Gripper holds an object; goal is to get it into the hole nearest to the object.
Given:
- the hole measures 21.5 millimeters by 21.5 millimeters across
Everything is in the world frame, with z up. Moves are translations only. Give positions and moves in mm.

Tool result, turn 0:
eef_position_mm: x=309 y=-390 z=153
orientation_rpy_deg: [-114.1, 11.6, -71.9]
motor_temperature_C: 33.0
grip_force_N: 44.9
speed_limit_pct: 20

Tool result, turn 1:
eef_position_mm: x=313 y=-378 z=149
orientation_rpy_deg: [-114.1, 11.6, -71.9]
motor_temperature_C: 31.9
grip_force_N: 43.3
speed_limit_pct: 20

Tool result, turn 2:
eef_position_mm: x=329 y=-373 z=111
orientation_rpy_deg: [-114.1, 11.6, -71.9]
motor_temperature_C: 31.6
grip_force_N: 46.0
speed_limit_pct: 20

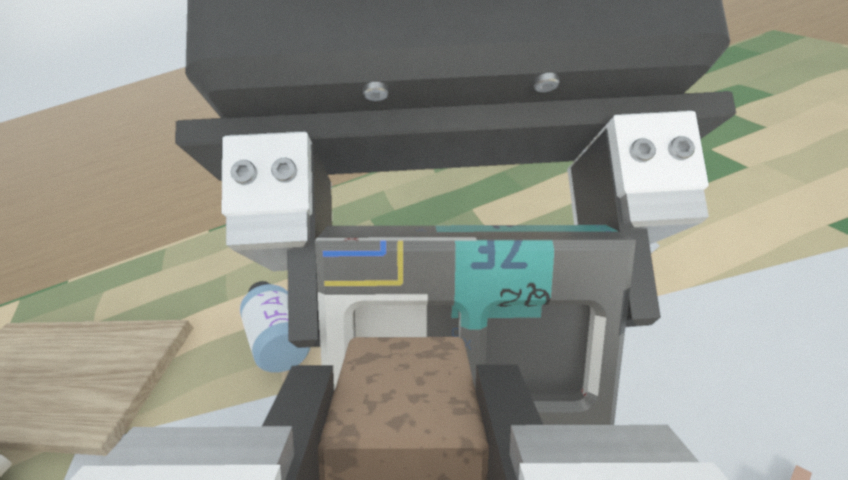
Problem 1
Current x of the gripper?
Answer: 329
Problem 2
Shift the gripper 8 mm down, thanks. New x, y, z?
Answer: x=329 y=-373 z=103
